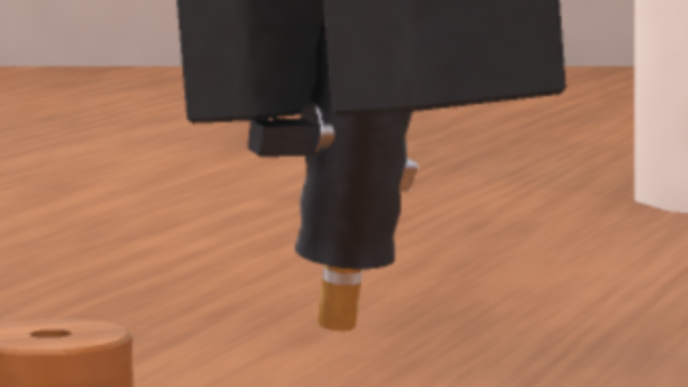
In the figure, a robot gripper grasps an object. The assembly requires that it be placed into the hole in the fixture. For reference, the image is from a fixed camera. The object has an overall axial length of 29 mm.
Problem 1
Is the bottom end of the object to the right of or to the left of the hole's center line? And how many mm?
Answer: Right, 26.8 mm
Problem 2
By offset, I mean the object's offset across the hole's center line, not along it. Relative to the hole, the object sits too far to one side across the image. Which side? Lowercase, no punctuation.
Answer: right
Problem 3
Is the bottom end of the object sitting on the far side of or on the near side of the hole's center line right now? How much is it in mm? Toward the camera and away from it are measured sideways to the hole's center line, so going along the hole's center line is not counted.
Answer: Near side, 0.3 mm
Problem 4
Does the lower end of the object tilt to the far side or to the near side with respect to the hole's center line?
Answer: Far side
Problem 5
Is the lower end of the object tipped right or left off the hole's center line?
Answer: Left
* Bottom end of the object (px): [336, 325]
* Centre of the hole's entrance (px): [50, 333]
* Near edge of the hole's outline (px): [49, 338]
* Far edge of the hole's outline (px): [51, 329]
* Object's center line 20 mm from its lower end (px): [359, 118]
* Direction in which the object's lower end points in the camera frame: [-0.04, 0.95, 0.30]
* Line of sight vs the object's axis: 71 degrees
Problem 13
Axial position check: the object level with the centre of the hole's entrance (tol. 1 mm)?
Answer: Yes
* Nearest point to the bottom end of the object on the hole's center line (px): [50, 329]
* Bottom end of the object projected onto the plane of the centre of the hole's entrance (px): [336, 329]
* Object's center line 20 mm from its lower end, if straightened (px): [333, 113]
